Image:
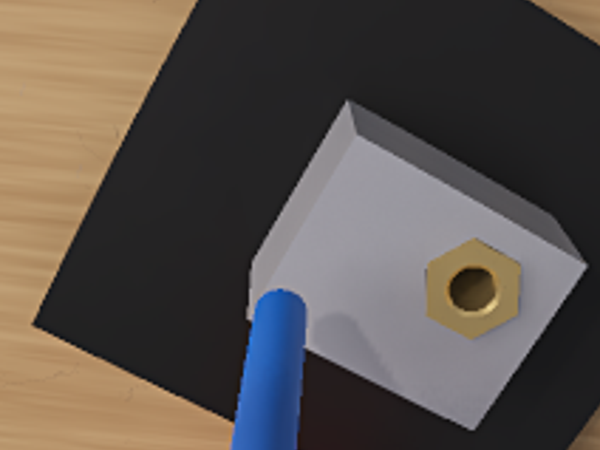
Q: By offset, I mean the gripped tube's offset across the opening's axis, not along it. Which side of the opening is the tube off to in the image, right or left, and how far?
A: Left, 34.6 mm
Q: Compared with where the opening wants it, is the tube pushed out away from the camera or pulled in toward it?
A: Pulled in
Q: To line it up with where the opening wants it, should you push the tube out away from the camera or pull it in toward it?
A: Push out
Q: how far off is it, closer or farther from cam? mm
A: closer, 12.3 mm
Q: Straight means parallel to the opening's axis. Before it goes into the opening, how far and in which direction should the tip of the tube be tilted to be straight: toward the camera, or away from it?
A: 3° away from the camera
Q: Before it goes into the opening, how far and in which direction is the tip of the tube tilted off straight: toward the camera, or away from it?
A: 3° toward the camera
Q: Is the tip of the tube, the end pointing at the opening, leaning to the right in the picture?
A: Yes
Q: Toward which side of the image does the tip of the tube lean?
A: Right
